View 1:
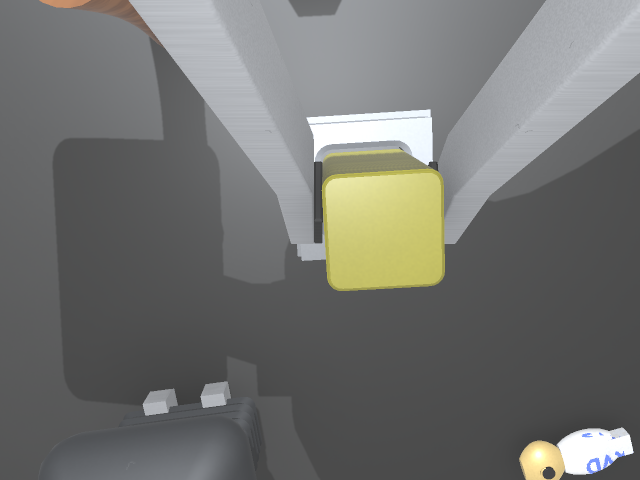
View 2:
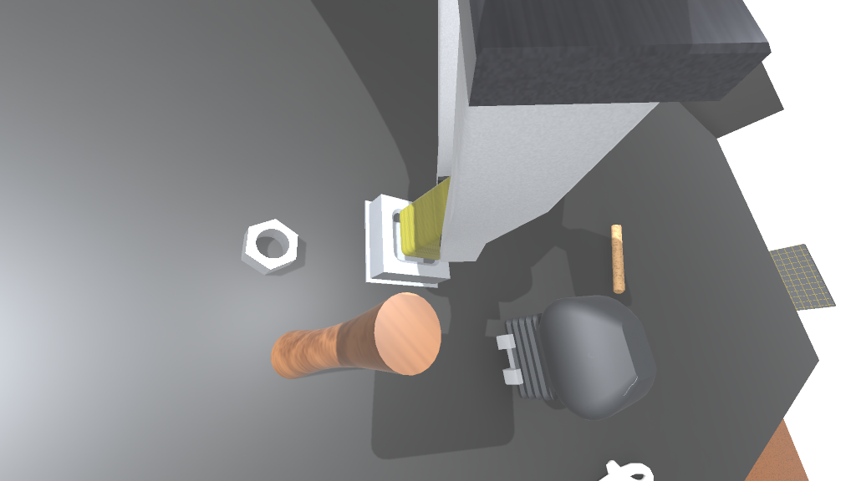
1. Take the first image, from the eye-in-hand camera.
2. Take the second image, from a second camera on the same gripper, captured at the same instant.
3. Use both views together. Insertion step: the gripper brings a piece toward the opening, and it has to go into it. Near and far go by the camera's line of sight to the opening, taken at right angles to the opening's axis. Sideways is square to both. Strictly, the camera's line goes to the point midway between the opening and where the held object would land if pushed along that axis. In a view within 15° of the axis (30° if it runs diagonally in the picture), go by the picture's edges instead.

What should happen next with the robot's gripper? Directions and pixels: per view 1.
It's lined up and straight, so guide it straight in.
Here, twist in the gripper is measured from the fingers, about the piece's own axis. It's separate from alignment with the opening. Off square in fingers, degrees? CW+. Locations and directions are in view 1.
-4°
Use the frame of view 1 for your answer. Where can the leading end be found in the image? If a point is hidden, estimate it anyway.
(366, 192)
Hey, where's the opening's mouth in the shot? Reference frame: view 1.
(365, 191)
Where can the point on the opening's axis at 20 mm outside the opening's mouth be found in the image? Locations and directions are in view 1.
(369, 201)
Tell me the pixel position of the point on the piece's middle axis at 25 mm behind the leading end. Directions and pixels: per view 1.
(372, 206)
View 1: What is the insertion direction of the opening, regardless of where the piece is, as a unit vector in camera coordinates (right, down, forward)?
[0.01, -0.23, 0.97]
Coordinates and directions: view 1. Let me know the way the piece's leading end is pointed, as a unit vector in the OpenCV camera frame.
[0.01, -0.23, 0.97]
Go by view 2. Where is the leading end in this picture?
(419, 235)
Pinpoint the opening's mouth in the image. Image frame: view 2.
(416, 237)
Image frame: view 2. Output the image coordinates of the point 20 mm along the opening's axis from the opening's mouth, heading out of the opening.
(439, 224)
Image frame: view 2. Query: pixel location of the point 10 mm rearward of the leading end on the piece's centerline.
(431, 229)
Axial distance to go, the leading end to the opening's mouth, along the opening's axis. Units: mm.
2.7 mm
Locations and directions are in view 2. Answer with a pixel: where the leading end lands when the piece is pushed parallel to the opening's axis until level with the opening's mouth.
(416, 237)
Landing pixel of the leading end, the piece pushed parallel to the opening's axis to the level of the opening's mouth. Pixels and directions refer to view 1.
(365, 191)
